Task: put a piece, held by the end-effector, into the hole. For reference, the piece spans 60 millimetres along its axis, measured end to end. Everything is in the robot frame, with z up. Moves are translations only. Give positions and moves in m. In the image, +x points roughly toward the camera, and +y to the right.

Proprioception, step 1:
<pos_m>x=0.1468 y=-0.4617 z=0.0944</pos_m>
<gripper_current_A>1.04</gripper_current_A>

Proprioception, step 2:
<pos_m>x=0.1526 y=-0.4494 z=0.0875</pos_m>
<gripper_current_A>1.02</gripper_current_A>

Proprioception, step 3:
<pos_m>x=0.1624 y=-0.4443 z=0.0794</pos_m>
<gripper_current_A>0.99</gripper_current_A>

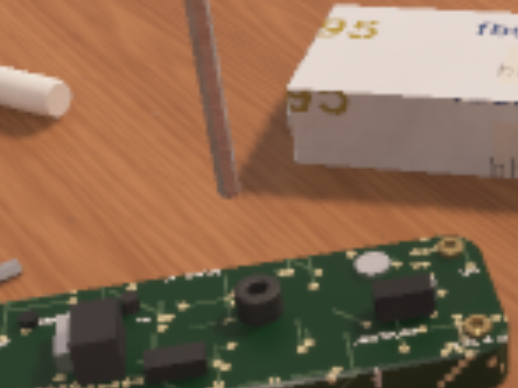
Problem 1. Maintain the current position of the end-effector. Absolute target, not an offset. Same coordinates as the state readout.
x=0.1624 y=-0.4443 z=0.0794
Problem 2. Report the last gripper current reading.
0.99 A
